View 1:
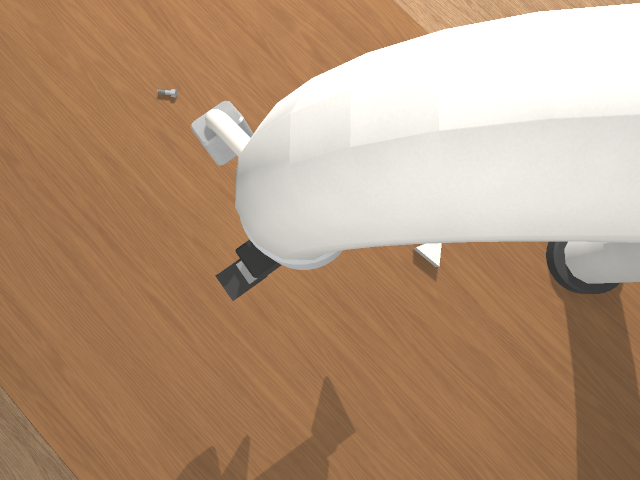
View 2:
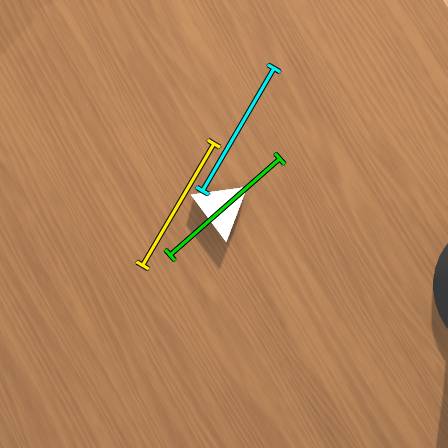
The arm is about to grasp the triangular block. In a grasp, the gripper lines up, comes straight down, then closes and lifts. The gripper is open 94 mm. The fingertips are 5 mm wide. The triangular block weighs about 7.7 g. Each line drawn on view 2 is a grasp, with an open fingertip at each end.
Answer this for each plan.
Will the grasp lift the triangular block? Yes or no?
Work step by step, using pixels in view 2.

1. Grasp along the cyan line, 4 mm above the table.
Open fingertips: (202, 190) and (273, 68)
Way in: a finger hits the triangular block at (202, 193).
Answer: No
